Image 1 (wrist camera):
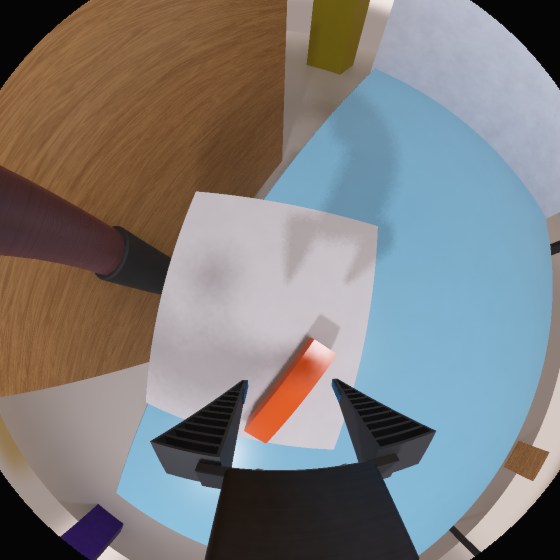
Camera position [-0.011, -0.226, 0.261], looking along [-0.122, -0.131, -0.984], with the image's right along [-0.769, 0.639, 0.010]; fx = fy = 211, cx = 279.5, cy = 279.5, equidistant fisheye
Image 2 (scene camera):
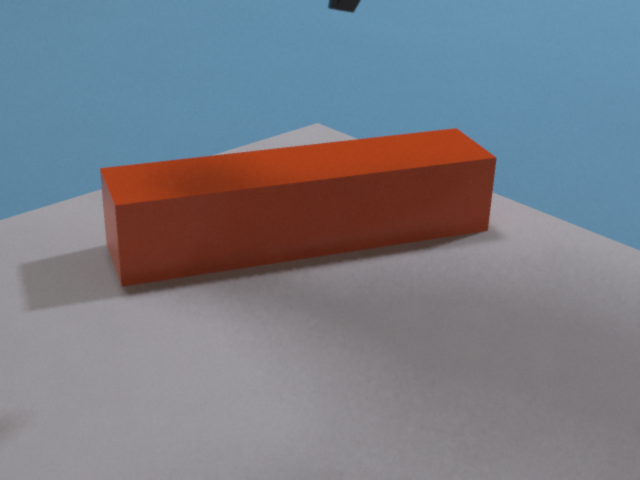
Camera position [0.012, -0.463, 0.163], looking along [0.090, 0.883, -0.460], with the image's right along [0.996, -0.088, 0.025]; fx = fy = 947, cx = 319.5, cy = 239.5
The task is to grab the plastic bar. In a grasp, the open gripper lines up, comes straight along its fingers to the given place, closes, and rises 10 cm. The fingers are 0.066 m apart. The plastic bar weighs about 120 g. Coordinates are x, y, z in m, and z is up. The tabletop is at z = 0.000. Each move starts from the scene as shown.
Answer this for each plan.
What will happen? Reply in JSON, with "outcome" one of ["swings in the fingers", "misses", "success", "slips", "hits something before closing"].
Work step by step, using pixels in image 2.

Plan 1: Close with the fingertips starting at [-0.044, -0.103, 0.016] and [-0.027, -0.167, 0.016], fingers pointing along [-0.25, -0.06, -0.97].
Open fingertips: [92, 155] and [118, 225]
Their height above the table: 0.016 m
Way in: a finger hits the plastic bar at [137, 187].
Answer: {"outcome": "hits something before closing"}

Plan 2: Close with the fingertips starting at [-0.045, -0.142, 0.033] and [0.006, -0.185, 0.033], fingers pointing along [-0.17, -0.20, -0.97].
Open fingertips: [72, 151] and [214, 199]
Their height above the table: 0.033 m
Way in: clear.
Between the pads: nothing. They close 0.002 m short of it.
Answer: {"outcome": "misses"}
